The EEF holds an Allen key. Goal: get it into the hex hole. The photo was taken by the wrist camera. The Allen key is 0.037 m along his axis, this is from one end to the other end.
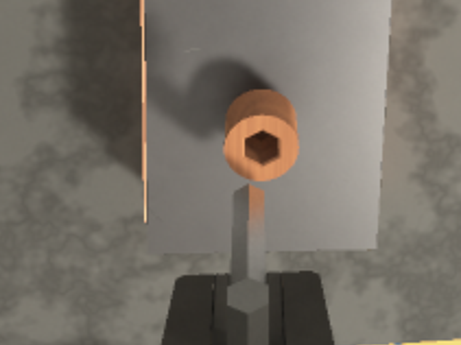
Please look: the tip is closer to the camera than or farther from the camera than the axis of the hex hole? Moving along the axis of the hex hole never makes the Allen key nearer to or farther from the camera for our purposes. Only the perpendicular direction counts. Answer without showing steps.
Farther

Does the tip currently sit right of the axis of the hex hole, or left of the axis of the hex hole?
Left

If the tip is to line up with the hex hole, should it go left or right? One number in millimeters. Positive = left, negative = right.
-2.2

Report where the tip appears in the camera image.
(248, 197)

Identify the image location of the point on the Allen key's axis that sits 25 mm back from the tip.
(247, 316)

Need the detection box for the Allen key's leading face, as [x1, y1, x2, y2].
[233, 183, 264, 212]

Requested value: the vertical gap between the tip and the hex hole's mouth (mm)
1.6 mm

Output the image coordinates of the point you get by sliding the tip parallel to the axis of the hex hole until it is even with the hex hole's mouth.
(248, 191)

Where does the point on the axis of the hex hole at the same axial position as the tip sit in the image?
(261, 154)
